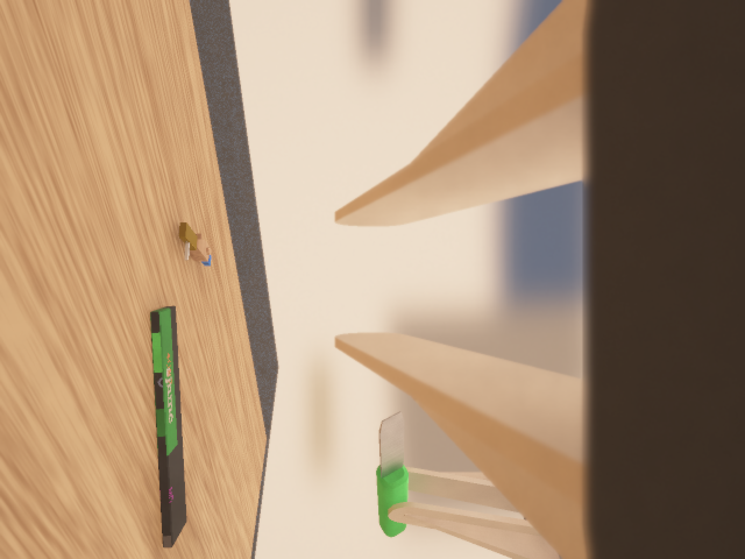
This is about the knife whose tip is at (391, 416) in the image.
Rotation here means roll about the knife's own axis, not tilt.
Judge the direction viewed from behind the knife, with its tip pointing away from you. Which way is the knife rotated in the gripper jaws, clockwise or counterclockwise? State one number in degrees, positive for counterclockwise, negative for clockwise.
-28
